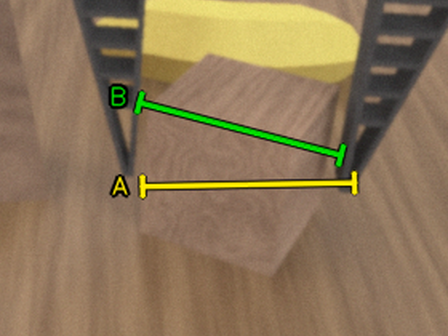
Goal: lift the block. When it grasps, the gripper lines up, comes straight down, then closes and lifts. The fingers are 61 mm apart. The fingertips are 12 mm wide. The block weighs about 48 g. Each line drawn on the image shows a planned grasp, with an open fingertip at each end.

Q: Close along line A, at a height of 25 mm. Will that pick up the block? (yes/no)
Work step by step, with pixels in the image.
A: Open fingertips: (142, 186) and (354, 182)
Way in: clear.
The fingers overlap it by 18 mm from their tips.
They meet a corner or a slope.
That's too steep for friction to hold.
Answer: no
